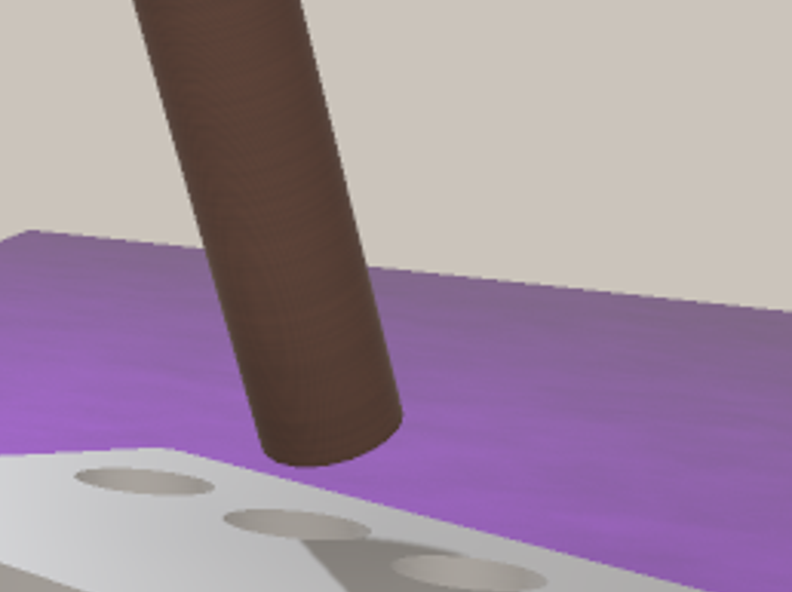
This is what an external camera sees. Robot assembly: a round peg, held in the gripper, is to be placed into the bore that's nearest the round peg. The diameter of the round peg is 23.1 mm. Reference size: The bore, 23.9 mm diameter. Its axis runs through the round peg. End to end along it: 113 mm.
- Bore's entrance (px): x=297, y=524
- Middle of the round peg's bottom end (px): x=331, y=427
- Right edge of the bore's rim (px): x=371, y=531
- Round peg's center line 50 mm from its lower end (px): x=254, y=139
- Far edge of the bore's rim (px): x=299, y=511
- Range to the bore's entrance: 38.5 cm
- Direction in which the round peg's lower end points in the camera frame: [0.19, 0.82, 0.54]
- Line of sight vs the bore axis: 79°
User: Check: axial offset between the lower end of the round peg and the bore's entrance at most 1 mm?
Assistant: No
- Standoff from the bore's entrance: 16.6 mm
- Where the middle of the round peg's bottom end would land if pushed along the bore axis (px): x=321, y=530
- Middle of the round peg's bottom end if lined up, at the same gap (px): x=307, y=422
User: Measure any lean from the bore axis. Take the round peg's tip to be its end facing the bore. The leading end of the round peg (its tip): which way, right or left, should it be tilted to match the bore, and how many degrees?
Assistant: Left, 18°
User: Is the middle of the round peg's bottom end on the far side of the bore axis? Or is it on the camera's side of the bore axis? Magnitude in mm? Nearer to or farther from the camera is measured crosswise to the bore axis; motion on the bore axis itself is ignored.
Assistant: Hard to tell from this view: somewhere between 11.0 mm to the camera's side and 1.0 mm to the far side. A closer look or another angle would help.
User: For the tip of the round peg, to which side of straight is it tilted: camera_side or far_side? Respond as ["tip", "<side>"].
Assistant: ["tip", "far_side"]
